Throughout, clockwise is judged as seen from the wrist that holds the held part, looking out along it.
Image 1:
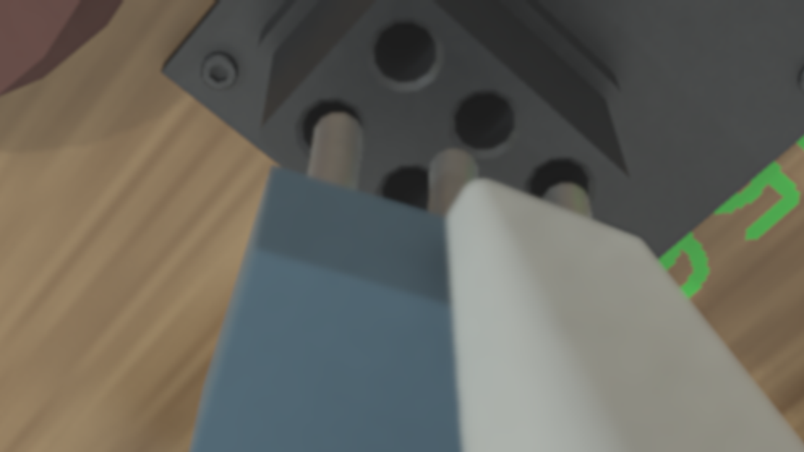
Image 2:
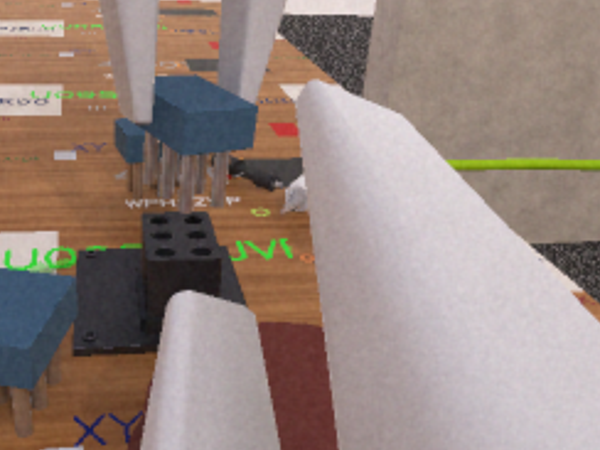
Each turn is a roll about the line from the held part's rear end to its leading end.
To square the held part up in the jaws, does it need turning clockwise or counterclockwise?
Clockwise

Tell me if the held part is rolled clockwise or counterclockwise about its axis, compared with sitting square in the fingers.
Counterclockwise

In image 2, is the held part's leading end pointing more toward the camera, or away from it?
Away
